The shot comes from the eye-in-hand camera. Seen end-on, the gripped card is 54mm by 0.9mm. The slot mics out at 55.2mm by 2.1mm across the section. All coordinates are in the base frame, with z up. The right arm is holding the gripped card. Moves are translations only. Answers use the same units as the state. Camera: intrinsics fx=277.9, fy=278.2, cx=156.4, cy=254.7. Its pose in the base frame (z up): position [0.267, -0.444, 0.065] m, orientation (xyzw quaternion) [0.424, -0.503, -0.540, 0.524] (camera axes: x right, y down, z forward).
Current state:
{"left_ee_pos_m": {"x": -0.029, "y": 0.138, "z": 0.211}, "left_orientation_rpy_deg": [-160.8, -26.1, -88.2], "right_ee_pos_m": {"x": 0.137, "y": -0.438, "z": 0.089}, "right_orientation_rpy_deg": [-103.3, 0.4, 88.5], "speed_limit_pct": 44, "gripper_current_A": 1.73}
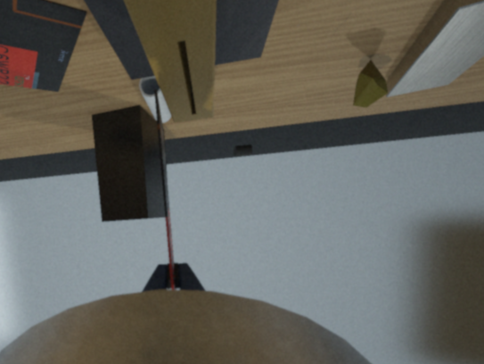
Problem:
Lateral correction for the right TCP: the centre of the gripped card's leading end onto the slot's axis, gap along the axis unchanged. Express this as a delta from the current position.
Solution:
{"x": 0.011, "y": -0.012, "z": 0.000}
